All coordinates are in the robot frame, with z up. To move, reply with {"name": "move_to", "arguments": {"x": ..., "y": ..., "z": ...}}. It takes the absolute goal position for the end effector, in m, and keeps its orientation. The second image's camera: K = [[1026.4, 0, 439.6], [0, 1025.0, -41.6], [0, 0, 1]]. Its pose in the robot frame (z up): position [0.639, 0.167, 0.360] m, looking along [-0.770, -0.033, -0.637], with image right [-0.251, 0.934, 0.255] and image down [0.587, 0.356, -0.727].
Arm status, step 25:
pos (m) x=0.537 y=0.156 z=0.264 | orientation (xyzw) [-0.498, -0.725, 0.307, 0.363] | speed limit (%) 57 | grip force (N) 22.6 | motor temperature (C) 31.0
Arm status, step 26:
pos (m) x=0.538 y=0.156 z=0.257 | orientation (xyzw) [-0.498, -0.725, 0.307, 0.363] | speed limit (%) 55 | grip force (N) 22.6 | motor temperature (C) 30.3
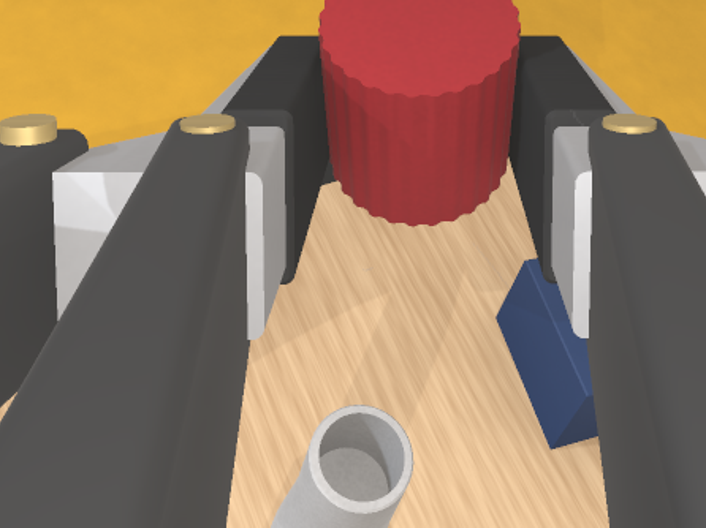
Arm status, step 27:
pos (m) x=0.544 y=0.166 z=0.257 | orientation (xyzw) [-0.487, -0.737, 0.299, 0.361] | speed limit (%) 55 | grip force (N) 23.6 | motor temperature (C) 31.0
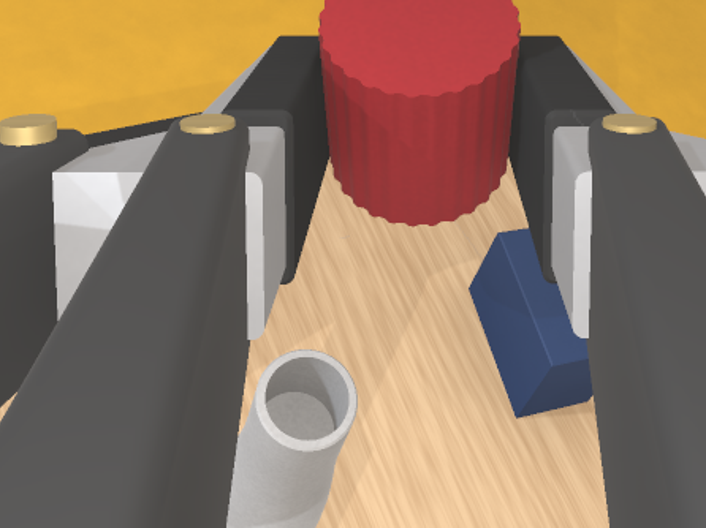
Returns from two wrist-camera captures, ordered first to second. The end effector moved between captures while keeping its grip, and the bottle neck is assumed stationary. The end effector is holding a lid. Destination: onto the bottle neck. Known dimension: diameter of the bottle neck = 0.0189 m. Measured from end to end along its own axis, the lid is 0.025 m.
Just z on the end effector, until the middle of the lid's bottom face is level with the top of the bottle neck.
{"name": "move_to", "arguments": {"x": 0.544, "y": 0.166, "z": 0.182}}
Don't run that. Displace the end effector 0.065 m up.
{"name": "move_to", "arguments": {"x": 0.544, "y": 0.166, "z": 0.322}}
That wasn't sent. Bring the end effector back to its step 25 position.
{"name": "move_to", "arguments": {"x": 0.537, "y": 0.156, "z": 0.264}}
